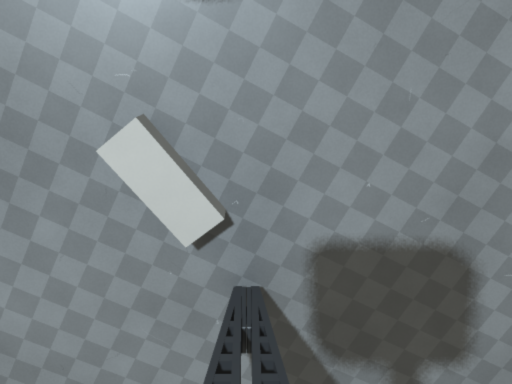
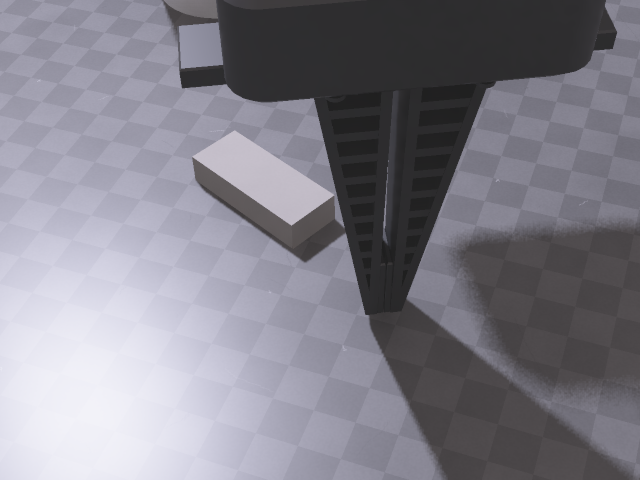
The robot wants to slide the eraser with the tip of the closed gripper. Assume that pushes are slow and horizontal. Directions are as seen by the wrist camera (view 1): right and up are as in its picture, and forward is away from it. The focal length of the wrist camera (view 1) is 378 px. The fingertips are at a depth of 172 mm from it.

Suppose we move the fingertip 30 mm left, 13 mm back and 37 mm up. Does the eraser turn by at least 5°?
Yes
